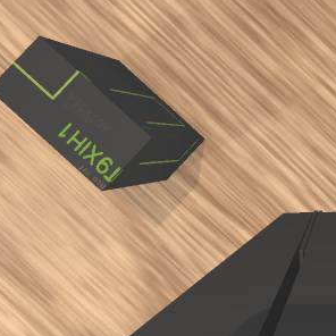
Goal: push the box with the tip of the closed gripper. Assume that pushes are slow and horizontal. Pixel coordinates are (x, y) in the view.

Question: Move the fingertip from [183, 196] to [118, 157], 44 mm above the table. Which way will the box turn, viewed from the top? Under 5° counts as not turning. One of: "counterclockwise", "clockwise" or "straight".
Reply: clockwise
